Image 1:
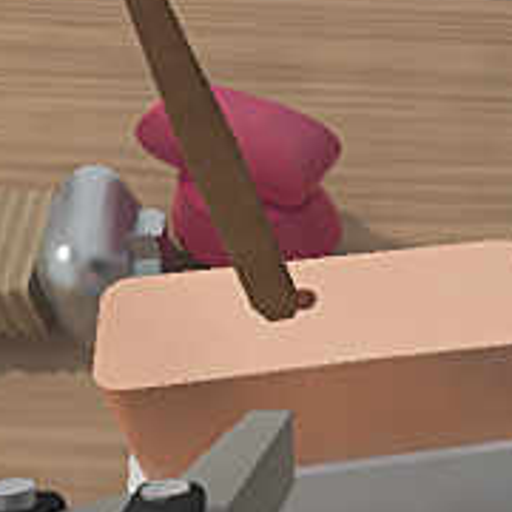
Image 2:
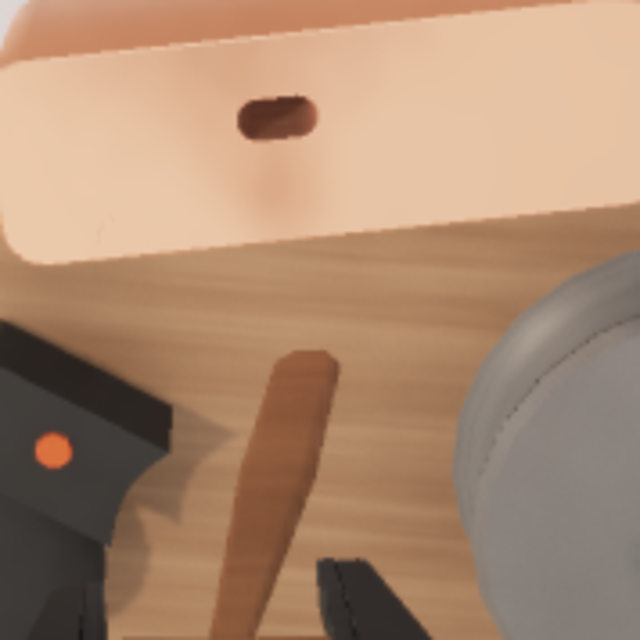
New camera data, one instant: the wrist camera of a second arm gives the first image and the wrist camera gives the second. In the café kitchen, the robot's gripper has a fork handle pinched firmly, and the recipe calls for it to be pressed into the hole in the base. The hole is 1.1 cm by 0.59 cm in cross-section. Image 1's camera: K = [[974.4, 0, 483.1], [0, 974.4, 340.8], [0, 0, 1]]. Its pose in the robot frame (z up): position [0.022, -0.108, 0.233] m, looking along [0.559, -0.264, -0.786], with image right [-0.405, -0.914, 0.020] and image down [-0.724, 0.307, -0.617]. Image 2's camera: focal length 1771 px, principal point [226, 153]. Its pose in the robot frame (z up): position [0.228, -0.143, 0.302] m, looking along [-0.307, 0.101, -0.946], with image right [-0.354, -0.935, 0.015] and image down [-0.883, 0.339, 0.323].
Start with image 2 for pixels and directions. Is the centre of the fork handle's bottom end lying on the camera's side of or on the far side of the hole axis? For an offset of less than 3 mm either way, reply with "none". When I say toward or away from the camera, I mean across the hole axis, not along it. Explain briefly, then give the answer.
Image 2: leading end at [310, 357], hole at [277, 118]
Image 1: leading end at [281, 316], hole at [290, 300]
Let g be the gap along the axis, d the offset away from image 2's camera, and s the offset to the right in image 2
s ≈ -0.1 mm
In image 2 it looks 30.2 mm out along the axis: 0.31 g + 0.95 d = 30.2
In image 1 it looks -2.4 mm out along the axis: 0.66 g - 0.75 d - 0.06 s = -2.4
Solving: g = 23.7 mm, d = 24.1 mm
So: far side

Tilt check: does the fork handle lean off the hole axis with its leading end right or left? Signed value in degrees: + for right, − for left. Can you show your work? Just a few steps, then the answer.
Leading end at [310, 357]
50 mm back along its center line: [260, 536]
If it were straight, that would be at [340, 576]
The difference has a component of 73.9 px left
At about 10.21 px/mm, that's 73.9 / 10.21 = 7.2 mm
Its tail end leans asin(7.2 / 50) = 8° that way, so its leading end points right
So: 8

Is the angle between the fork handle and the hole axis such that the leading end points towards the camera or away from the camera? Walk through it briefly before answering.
If it were straight, the fork handle would be seen about 26° from end-on
It's seen about 21° from end-on
Its tail end leans 26 - 21 = 5° towards the camera, so its leading end points away from the camera
So: away

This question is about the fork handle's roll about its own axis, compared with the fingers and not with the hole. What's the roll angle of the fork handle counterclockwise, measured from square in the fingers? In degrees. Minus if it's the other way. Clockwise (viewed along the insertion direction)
1
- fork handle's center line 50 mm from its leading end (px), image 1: [173, 64]
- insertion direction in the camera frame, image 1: [-0.02, 0.62, 0.79]
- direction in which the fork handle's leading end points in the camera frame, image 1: [0.14, 0.67, 0.73]
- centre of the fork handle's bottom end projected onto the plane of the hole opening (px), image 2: [299, 283]
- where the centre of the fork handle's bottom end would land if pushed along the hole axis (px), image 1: [299, 394]

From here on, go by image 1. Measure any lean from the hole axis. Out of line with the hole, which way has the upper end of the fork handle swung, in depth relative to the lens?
Away from the lens
